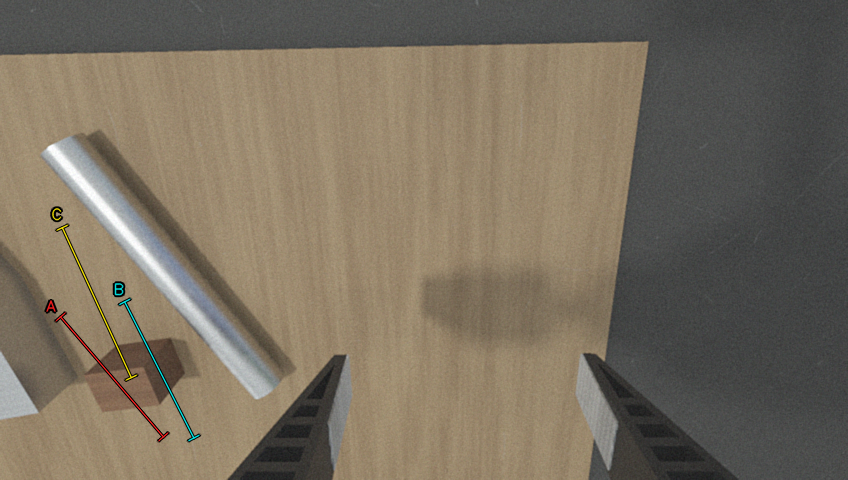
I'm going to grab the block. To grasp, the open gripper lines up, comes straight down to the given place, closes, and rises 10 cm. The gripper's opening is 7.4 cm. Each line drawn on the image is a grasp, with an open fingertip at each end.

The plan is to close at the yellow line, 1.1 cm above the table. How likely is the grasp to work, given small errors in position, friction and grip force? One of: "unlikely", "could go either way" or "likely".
unlikely
